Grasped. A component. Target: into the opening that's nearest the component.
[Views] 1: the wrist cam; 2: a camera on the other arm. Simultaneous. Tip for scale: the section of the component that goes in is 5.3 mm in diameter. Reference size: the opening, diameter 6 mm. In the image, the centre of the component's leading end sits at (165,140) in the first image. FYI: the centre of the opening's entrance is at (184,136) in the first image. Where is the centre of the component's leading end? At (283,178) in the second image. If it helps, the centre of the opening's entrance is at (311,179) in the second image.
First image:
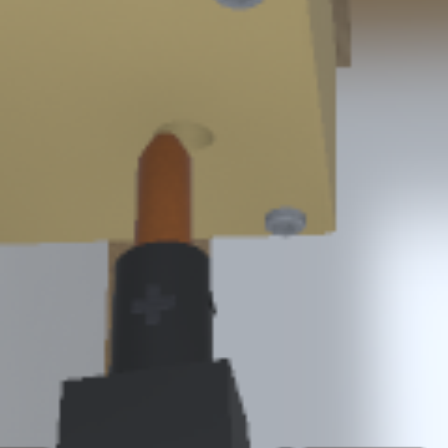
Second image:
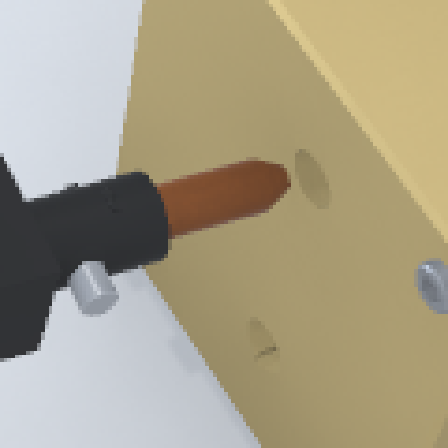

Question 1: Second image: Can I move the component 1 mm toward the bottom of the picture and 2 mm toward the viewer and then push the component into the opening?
No. Tilt the component's back end 8° toward the bottom of the picture and 3° away from the viewer, pivoting on its tip. Then make that move, and guide it straight in.
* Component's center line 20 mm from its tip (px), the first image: (162,322)
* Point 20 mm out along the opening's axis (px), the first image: (164,324)
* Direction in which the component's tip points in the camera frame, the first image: [-0.14, -0.72, 0.68]
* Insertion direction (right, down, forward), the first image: [-0.04, -0.79, 0.61]
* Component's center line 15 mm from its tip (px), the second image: (141,217)
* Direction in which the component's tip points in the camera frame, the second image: [0.91, -0.26, 0.31]
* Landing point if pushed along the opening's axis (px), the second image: (297,171)
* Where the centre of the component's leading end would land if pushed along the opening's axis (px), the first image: (166,126)
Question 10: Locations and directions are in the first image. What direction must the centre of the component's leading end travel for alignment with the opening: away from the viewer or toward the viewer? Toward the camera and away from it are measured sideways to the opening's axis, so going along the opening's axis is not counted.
Away
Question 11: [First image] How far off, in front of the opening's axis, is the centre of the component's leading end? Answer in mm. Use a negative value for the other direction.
+2
